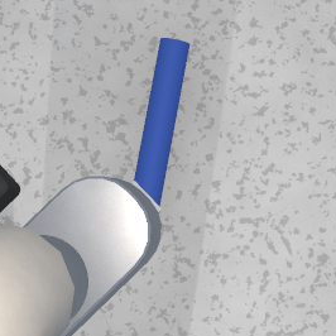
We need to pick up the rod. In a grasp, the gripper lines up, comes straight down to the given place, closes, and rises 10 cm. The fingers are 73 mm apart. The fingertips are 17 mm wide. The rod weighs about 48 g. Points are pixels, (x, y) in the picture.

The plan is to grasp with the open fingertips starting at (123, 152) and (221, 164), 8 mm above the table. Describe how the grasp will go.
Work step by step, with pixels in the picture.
Way in: clear.
The fingers overlap it by 14 mm from their tips.
Width at the pads: 22 mm
Once gripped, the pads press on it head-on.
Weight: about 48 g
Center of mass: (158, 133), 17 mm horizontally from the middle of where it's gripped
The pads can hold that.
Answer: It's held firmly, and lifts cleanly.
